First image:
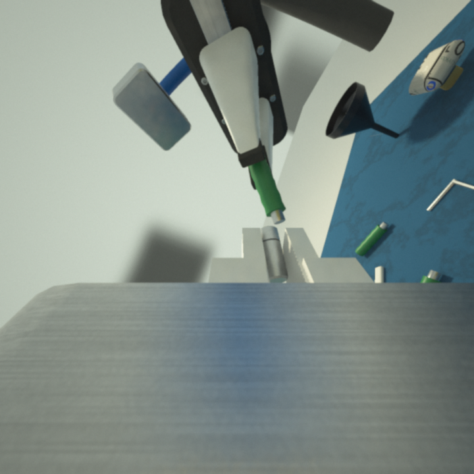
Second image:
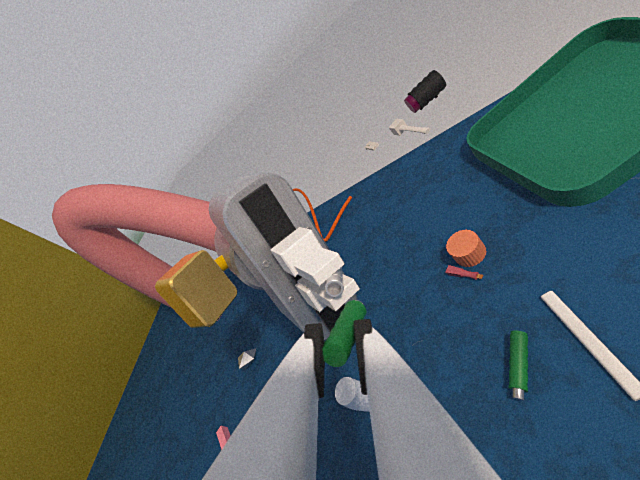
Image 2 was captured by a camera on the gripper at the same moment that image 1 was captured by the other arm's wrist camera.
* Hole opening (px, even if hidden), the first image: (266, 231)
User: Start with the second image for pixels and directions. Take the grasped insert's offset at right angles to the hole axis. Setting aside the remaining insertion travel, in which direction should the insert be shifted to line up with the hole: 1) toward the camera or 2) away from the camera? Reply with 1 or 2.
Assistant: 1
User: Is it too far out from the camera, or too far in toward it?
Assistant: Too far out from the camera, 6 mm.
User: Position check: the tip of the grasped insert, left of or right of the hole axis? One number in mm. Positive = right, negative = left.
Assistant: 12
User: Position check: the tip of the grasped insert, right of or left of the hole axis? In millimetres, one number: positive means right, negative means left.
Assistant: 12
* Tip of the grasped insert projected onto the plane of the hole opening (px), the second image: (356, 296)
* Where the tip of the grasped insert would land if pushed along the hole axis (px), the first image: (283, 237)
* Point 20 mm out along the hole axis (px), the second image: (334, 307)
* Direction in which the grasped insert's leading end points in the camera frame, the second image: [0.31, -0.25, 0.92]
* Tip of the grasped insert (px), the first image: (279, 222)
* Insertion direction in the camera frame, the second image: [0.03, -0.33, 0.94]
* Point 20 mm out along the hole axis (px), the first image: (260, 199)
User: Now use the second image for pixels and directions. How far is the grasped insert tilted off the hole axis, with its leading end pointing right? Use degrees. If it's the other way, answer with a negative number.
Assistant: 16
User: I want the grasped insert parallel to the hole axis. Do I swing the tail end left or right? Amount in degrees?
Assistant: Right, 16°
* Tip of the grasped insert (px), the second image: (357, 305)
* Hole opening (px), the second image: (334, 288)
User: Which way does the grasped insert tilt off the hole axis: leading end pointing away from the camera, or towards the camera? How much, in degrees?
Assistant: Away, 6°
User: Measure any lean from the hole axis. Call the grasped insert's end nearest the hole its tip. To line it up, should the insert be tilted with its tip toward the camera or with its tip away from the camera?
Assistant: Tilt it 6° with its tip toward the camera.
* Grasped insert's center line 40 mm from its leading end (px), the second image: (337, 347)
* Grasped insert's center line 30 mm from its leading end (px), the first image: (262, 176)
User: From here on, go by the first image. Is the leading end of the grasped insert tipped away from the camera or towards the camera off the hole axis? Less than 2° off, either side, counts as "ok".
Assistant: Away
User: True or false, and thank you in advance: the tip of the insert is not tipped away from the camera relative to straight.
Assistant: False
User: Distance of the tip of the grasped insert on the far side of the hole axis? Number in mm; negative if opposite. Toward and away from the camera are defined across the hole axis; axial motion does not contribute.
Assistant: 11
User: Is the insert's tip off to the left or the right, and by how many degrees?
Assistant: The right, 8°
